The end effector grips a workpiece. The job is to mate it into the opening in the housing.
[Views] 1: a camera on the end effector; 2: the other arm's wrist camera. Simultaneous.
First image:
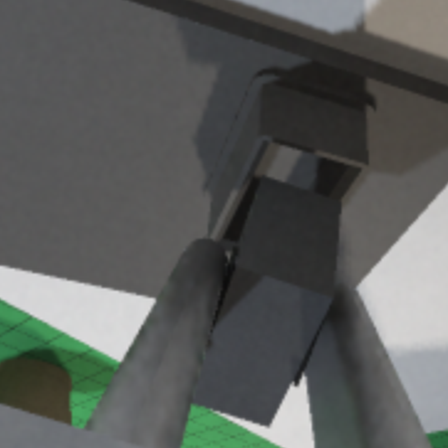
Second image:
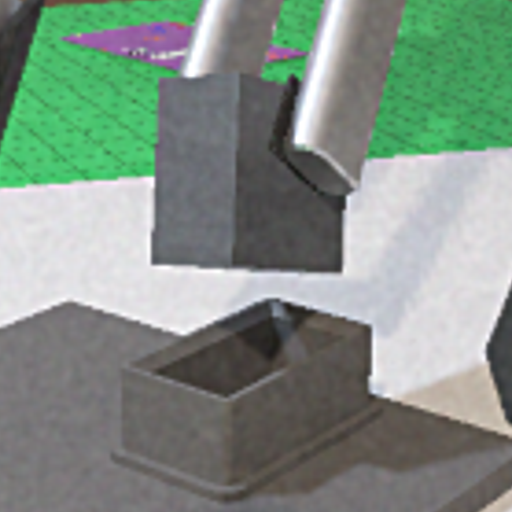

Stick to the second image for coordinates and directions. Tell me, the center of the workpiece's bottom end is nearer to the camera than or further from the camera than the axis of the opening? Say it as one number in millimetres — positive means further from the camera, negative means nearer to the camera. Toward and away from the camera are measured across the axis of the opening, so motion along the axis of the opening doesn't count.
1.7

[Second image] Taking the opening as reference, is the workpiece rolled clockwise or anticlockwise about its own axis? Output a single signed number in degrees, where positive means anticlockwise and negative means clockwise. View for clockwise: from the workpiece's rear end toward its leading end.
3.7

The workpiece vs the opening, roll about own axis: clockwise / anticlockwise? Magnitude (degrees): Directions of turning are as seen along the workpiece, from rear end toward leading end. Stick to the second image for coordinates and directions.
3.7° anticlockwise

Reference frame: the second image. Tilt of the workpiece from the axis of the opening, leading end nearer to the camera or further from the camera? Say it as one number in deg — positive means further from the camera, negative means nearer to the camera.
-21.0

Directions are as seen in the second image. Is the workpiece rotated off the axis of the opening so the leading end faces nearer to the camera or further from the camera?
Nearer

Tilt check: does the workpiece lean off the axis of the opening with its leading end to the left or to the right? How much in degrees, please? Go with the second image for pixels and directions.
2.0° left

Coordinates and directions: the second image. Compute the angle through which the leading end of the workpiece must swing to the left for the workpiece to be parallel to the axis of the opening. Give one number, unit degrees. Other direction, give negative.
-2.0
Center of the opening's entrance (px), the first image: (280, 211)
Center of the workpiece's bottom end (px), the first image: (275, 255)
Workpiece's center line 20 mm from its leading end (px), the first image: (262, 315)
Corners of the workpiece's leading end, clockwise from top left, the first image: (262, 174), (341, 202), (286, 324), (217, 302)
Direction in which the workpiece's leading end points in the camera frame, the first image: [0.13, -0.61, 0.78]
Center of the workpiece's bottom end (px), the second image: (250, 269)
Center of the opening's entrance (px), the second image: (250, 345)
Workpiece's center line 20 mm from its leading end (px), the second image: (254, 152)
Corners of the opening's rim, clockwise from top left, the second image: (143, 364), (272, 305), (350, 327), (224, 390)
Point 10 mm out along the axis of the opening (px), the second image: (250, 290)
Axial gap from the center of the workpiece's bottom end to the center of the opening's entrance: 13.1 mm
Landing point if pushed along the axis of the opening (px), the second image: (250, 341)
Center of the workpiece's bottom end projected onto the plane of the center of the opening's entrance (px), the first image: (277, 206)

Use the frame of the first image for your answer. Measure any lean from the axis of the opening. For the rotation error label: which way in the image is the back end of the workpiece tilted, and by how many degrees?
Left, 5.1°

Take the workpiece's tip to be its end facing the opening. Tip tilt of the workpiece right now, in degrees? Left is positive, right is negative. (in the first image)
-5.1°

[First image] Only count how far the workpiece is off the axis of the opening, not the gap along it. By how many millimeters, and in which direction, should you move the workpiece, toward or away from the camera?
1.6 mm away from the camera

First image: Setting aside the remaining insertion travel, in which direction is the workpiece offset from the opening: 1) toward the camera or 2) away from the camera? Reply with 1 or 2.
1
